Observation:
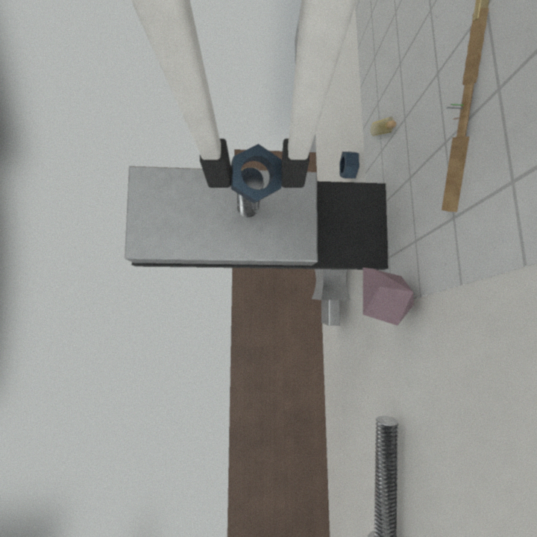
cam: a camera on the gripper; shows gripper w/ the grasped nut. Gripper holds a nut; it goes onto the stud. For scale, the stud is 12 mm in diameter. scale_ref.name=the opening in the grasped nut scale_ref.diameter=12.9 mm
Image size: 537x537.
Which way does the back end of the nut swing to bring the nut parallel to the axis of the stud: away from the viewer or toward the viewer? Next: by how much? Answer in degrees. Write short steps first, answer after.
Leading end at (254, 176)
10 mm back along its center line: (257, 172)
If it were straight, that would be at (255, 167)
The difference has a component of 4.2 px toward the viewer
At about 2.47 px/mm, that's 4.2 / 2.47 = 1.7 mm
Its back end leans asin(1.7 / 10) = 10° that way, so its leading end points away from the viewer
Answer: Away, 10°

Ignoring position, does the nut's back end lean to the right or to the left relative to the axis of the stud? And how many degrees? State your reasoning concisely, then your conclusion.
Leading end at (254, 176)
10 mm back along its center line: (257, 172)
If it were straight, that would be at (255, 167)
The difference has a component of 3.0 px to the right
At about 2.57 px/mm, that's 3.0 / 2.57 = 1.2 mm
Its back end leans asin(1.2 / 10) = 7° that way, so its leading end points to the left
Answer: Right, 7°

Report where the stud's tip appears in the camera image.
(250, 179)

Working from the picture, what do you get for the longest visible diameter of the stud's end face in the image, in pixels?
27 px

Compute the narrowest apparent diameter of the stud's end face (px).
26 px

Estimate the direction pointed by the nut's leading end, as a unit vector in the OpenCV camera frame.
[-0.18, -0.07, 0.98]

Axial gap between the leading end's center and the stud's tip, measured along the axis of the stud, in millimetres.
4.8 mm

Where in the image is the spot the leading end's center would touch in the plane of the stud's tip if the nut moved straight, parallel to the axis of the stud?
(253, 180)

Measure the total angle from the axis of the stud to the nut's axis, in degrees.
12°
